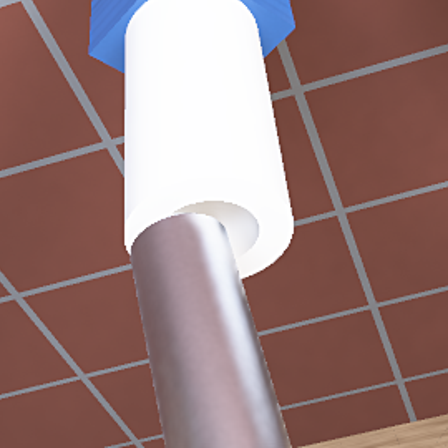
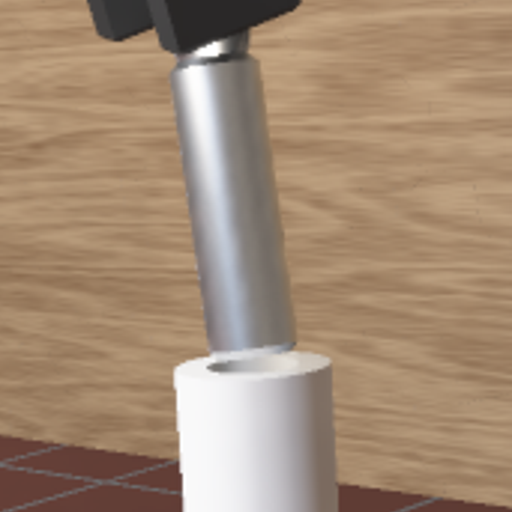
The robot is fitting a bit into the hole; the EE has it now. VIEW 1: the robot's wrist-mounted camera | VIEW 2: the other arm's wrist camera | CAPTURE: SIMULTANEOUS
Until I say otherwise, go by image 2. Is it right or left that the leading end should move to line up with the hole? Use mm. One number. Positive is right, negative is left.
0
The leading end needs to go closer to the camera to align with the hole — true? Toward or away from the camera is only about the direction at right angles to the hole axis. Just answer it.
No
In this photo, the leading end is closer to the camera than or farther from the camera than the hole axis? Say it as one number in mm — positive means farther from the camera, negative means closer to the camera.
-4
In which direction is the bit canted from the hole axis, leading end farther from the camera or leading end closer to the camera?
Closer
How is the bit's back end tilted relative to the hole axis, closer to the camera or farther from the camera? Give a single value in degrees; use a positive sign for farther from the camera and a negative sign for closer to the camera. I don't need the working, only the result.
7
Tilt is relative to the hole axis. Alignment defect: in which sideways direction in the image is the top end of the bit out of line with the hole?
Left
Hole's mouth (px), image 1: (209, 234)
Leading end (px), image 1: (177, 239)
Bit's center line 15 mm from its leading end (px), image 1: (204, 349)
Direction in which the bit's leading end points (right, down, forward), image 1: [-0.22, -0.61, 0.76]
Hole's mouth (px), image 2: (253, 365)
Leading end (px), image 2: (255, 355)
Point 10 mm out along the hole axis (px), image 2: (248, 291)
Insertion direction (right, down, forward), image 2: [0.05, 0.97, 0.25]
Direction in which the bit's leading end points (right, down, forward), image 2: [0.14, 0.98, 0.13]
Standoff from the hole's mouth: 2 mm
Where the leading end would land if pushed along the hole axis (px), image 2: (256, 370)
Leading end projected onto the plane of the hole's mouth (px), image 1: (176, 226)
